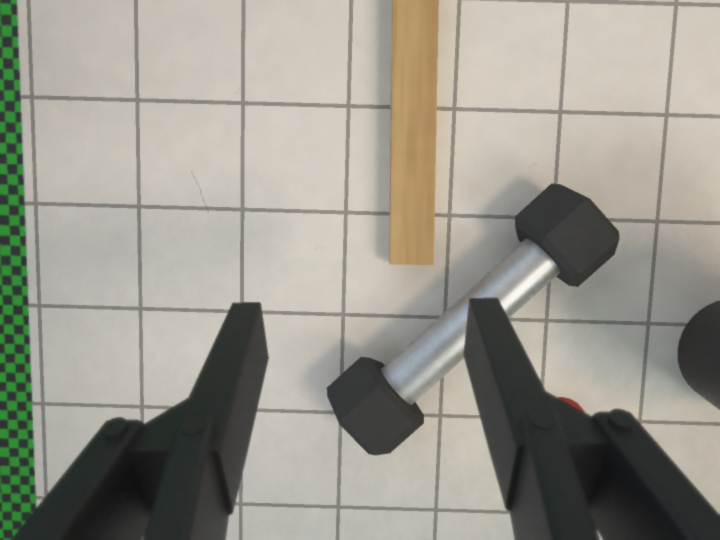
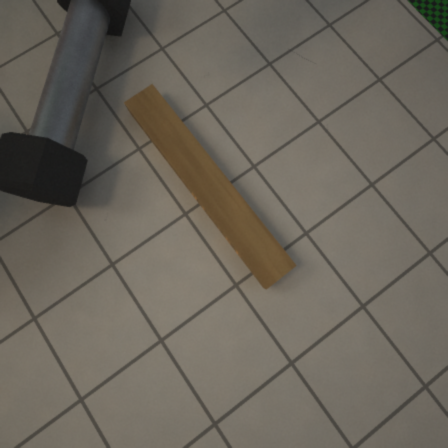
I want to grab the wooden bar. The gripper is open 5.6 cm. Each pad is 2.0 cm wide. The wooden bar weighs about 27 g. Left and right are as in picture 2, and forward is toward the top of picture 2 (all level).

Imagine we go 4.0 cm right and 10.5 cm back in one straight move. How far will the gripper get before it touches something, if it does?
All the way
